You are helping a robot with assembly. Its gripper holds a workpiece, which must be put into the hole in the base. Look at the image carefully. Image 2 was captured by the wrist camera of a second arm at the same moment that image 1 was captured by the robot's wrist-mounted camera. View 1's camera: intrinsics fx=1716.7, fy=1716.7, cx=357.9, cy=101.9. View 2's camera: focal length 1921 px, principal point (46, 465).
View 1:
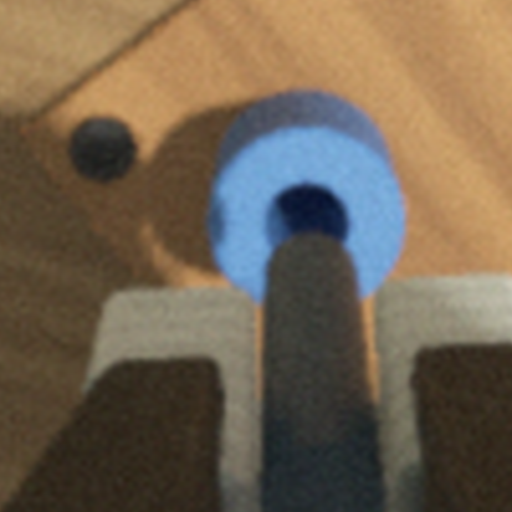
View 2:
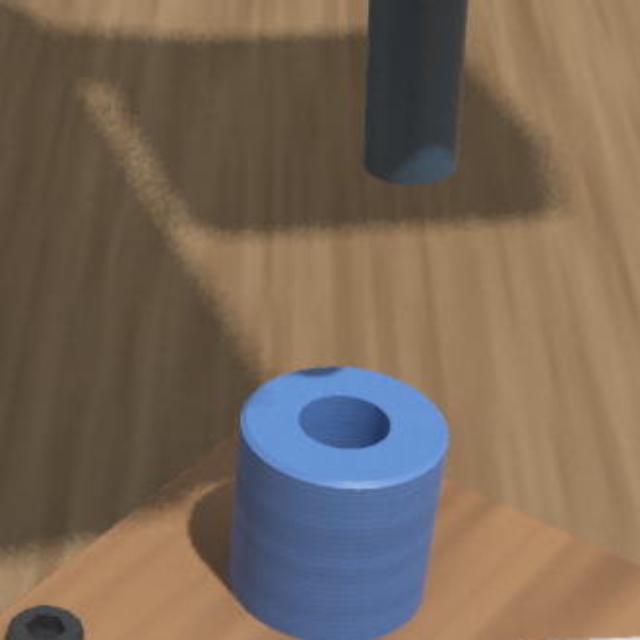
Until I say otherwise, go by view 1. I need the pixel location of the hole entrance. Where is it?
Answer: (306, 224)

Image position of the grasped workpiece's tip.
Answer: (310, 277)

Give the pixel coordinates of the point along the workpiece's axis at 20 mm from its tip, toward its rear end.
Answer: (318, 409)

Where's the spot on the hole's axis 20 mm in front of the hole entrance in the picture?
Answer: (310, 302)

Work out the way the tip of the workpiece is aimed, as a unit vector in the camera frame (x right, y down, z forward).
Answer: [-0.05, -0.28, 0.96]

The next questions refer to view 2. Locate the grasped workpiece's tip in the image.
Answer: (410, 161)

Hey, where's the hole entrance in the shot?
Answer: (344, 421)

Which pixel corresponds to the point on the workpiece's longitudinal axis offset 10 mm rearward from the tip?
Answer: (416, 32)

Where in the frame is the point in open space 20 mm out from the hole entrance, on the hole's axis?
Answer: (371, 196)

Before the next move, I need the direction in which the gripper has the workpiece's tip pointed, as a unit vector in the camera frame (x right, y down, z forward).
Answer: [0.07, 0.78, 0.62]

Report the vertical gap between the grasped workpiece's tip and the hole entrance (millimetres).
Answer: 22.4

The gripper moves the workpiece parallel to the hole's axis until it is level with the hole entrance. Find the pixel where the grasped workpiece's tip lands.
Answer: (376, 417)

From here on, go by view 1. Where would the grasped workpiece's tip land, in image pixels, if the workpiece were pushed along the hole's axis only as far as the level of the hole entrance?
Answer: (305, 193)

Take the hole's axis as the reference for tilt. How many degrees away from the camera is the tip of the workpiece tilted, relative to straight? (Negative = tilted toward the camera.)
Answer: -5°

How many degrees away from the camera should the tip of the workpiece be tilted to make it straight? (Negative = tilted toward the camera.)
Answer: 5°

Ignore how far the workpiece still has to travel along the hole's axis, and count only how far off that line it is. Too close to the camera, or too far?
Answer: Too close.

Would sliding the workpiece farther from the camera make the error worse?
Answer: No

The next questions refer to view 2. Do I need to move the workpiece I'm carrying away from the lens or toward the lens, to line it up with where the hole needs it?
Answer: I need to move it toward the lens.
